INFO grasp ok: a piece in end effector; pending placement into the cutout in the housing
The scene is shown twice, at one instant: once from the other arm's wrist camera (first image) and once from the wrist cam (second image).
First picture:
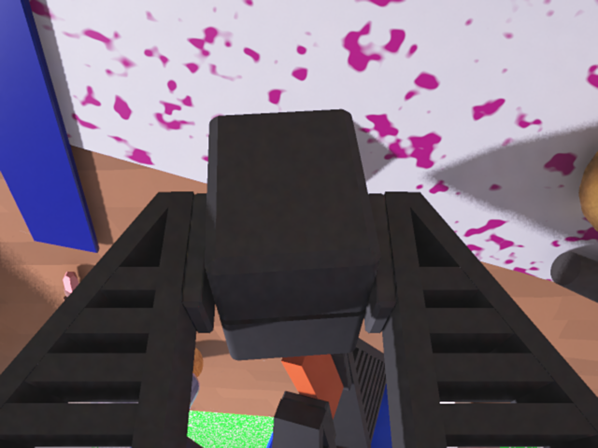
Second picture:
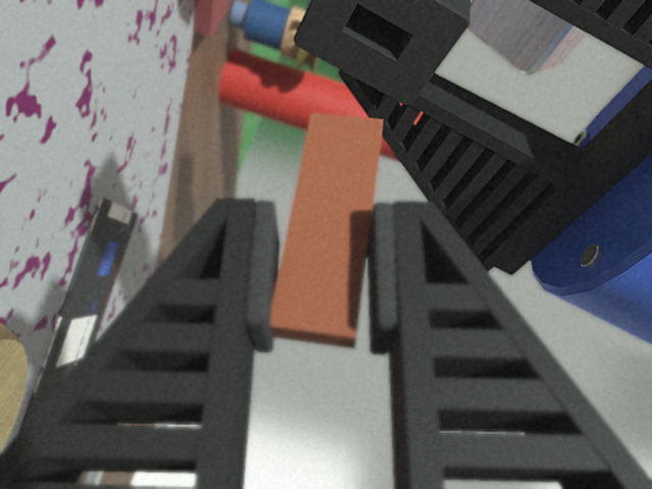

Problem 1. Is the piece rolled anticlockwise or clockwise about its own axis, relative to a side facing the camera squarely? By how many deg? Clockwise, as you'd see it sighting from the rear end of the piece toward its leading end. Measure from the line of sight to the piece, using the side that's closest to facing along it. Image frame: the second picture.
6° anticlockwise
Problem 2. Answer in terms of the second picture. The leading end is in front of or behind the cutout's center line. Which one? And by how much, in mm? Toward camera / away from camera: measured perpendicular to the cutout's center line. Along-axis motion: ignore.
2.1 mm behind
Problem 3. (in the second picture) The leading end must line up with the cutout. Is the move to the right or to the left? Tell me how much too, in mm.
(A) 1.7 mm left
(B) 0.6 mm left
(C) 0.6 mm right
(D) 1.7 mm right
C
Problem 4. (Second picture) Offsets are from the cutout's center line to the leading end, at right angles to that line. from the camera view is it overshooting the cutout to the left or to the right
to the left
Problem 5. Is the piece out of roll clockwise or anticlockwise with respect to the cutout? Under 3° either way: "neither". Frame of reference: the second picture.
Anticlockwise
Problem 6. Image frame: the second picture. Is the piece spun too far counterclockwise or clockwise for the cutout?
Counterclockwise
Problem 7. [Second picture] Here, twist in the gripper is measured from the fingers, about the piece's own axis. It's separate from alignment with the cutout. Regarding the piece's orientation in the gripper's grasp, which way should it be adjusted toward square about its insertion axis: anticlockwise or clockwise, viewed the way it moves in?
Clockwise
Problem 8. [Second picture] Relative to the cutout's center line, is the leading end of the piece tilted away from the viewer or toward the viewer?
Toward
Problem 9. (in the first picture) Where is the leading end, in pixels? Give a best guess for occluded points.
(299, 341)
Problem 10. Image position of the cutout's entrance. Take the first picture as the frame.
(288, 285)
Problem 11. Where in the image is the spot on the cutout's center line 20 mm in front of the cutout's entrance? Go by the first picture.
(289, 334)
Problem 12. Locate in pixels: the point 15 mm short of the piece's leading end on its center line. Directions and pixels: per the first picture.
(315, 375)
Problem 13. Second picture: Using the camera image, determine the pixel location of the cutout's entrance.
(377, 32)
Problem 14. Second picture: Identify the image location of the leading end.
(346, 126)
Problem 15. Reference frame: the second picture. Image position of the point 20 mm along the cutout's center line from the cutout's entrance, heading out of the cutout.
(359, 98)
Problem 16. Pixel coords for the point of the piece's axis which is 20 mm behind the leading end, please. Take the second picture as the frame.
(325, 255)
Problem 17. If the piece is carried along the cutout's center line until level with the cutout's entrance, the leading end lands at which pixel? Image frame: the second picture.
(370, 43)
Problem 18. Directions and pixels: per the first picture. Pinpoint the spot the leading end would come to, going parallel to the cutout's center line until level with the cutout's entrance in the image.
(301, 283)
